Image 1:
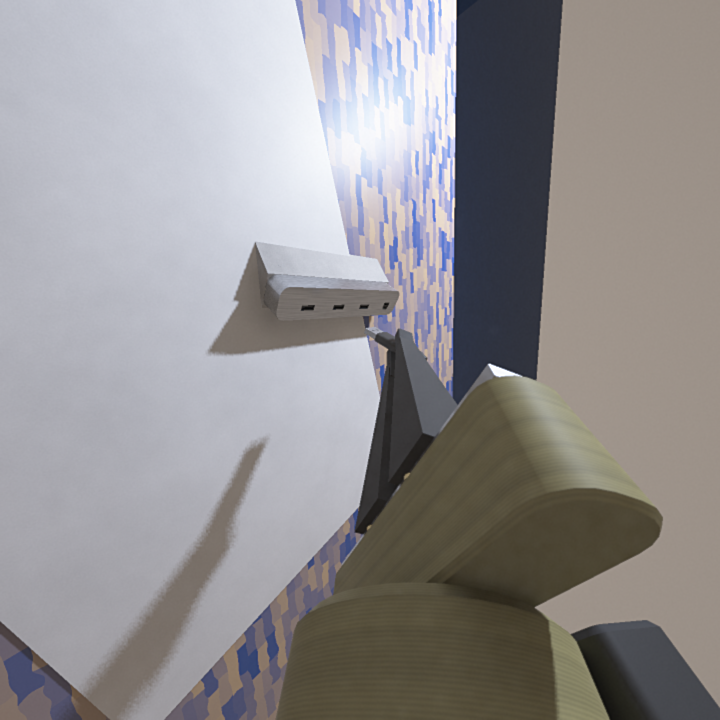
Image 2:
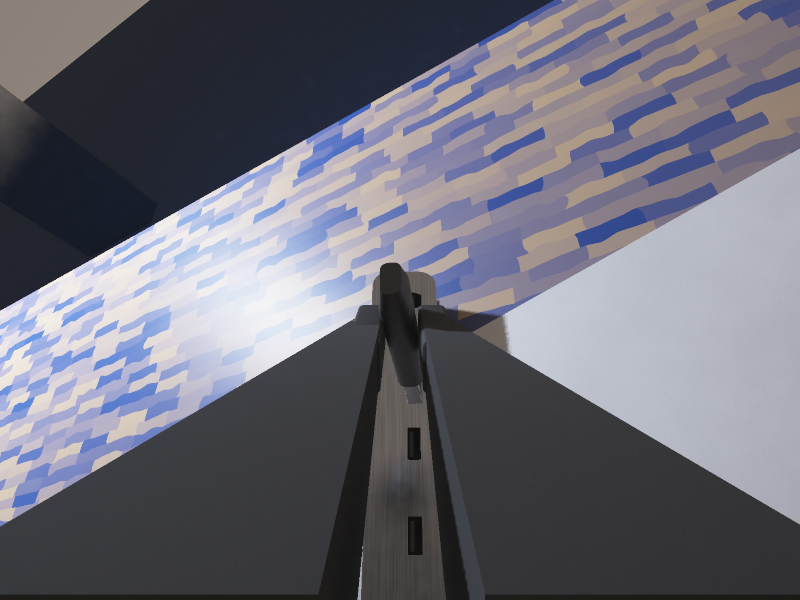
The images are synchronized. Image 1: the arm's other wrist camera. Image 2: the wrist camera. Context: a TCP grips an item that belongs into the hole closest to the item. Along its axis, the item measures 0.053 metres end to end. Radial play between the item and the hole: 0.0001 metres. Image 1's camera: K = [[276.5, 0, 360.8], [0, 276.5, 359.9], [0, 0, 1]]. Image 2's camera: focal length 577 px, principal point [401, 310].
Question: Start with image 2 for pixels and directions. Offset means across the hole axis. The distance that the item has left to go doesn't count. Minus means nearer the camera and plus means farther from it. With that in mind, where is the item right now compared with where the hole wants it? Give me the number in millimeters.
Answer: +3.3 mm
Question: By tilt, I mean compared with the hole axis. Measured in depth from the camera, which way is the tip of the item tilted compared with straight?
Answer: Toward the camera
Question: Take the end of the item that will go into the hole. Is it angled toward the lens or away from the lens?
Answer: Toward the lens
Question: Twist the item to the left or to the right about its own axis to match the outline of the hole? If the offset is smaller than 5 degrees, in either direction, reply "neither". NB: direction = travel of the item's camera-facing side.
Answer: neither
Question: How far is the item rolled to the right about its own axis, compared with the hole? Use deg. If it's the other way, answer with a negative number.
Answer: 0
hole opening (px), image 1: [338, 307]
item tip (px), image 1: [369, 329]
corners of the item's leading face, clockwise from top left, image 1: [365, 327], [375, 326], [373, 331], [363, 333]
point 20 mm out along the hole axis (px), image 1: [353, 319]
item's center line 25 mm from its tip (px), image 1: [393, 343]
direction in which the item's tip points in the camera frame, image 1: [-0.70, -0.48, 0.53]
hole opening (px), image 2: [414, 443]
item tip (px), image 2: [415, 386]
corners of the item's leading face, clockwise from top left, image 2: [407, 370], [421, 369], [422, 403], [407, 404]
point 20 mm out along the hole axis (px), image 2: [415, 419]
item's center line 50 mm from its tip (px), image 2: [391, 284]
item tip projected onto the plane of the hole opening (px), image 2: [413, 434]
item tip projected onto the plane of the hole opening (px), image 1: [341, 306]
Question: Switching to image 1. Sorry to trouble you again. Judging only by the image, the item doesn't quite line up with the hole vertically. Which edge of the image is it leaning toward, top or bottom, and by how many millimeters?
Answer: Top, 1.9 mm
